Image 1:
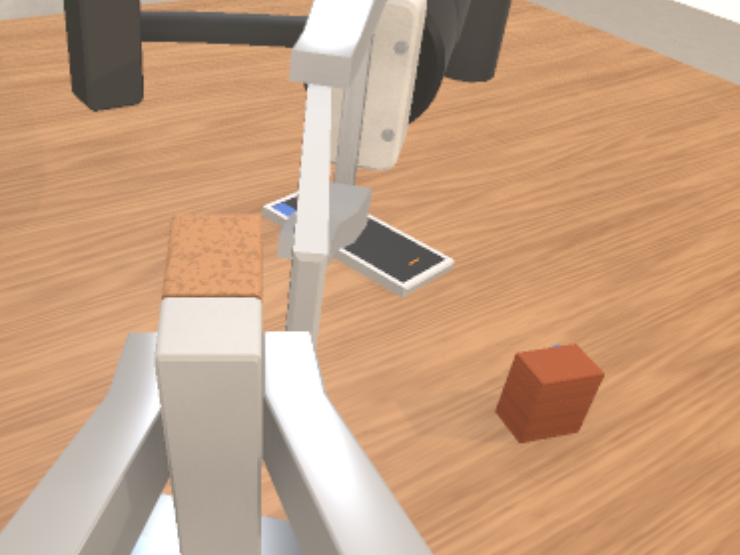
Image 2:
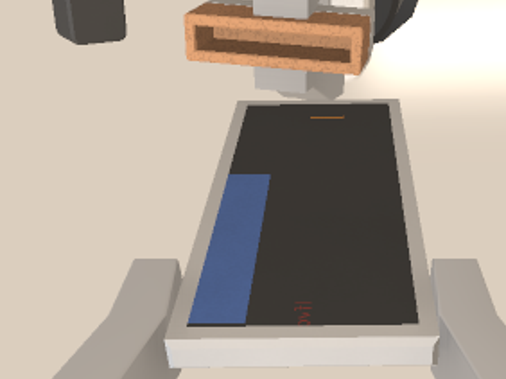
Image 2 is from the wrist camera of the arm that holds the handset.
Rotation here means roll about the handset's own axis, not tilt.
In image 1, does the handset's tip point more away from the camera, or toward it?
toward
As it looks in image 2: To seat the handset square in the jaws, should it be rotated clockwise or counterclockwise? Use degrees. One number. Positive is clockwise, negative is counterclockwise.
1
